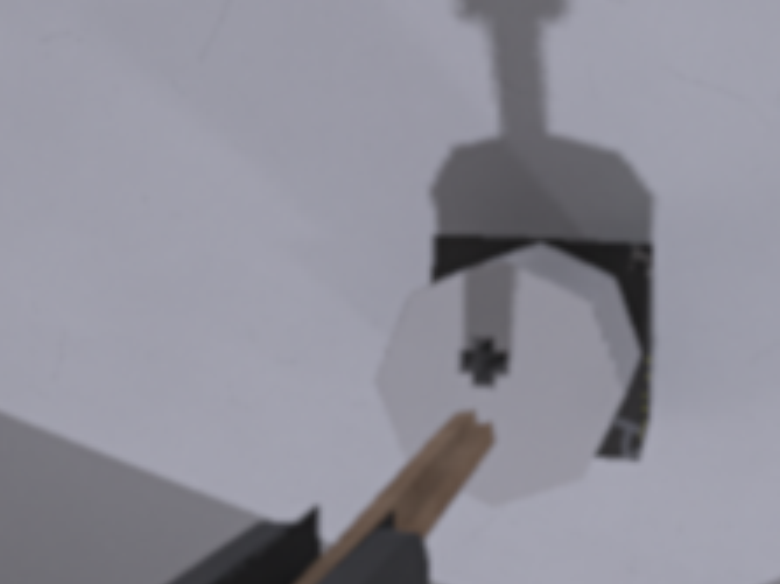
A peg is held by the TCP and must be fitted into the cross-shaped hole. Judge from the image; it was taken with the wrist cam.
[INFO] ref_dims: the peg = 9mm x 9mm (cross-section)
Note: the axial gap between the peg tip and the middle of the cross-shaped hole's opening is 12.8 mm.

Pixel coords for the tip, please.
[469, 435]

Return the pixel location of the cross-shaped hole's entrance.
[483, 361]

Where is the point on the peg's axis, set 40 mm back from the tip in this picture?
[407, 511]

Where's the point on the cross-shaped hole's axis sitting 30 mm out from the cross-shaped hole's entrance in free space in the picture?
[446, 392]

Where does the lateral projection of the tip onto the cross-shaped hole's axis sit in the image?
[469, 373]

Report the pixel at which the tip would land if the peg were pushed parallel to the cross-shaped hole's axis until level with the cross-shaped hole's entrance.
[484, 419]

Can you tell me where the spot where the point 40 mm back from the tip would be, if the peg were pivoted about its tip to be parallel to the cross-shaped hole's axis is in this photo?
[411, 499]

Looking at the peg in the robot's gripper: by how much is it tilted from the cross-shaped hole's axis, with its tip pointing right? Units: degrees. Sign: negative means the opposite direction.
1

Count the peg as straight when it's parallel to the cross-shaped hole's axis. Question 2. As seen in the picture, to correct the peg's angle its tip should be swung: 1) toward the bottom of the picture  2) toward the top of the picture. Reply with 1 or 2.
1

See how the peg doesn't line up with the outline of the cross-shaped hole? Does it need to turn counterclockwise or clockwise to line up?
clockwise

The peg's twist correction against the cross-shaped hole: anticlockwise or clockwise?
The twist correction is clockwise.

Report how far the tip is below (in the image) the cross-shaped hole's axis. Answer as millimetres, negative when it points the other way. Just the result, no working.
11

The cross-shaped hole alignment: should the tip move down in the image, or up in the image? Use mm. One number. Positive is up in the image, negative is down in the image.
11

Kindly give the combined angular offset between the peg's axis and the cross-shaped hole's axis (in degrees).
3°
